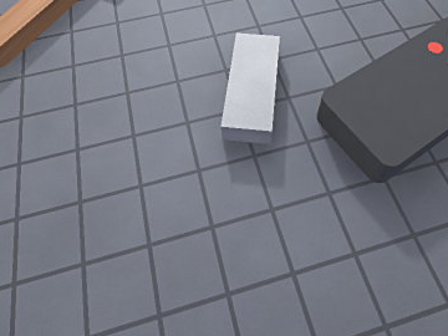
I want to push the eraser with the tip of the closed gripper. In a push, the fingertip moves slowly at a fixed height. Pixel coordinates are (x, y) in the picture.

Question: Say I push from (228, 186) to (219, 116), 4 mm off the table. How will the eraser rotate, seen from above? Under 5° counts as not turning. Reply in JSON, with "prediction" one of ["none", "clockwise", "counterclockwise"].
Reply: {"prediction": "clockwise"}
